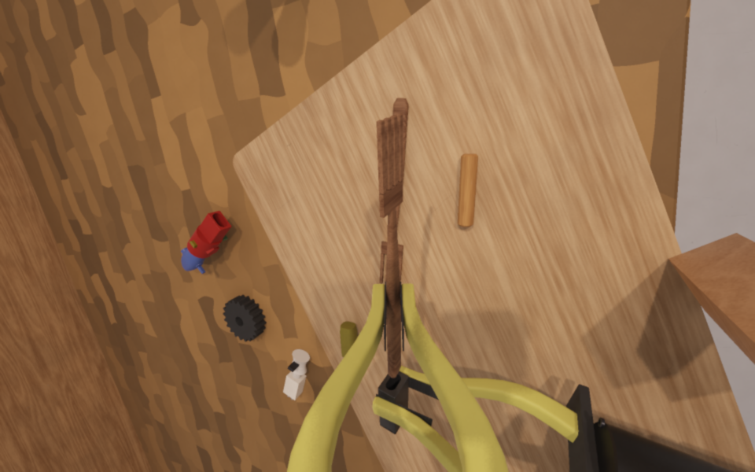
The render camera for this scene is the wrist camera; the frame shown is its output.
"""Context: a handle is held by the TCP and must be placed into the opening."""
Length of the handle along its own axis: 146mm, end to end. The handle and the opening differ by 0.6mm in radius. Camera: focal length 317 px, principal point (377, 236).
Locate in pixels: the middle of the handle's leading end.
(394, 373)

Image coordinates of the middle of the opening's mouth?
(393, 381)

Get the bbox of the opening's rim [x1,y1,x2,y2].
[385, 373, 401, 390]

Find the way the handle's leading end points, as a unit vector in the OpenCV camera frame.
[0.04, 0.87, 0.48]

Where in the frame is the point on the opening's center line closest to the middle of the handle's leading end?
(393, 370)

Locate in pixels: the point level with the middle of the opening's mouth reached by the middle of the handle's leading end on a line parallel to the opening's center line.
(394, 384)

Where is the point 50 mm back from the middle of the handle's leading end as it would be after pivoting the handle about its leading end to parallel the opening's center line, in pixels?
(393, 310)

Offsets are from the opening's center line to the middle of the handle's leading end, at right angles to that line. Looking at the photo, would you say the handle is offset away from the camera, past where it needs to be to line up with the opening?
No

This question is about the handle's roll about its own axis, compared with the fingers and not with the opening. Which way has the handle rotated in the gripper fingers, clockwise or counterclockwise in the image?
Clockwise

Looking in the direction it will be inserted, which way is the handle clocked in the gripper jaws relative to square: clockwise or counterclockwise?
Clockwise

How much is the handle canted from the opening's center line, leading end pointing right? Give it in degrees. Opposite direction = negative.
0

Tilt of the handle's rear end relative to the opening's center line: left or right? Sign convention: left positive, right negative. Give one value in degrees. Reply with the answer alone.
0
